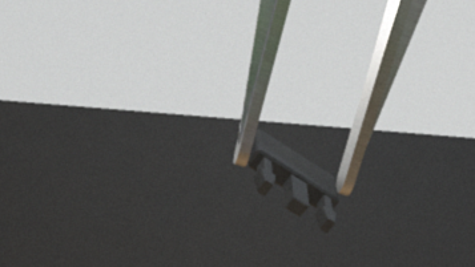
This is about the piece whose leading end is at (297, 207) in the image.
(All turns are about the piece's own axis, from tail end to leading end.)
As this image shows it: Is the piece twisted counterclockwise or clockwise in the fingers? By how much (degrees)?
17° clockwise

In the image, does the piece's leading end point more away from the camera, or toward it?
Toward
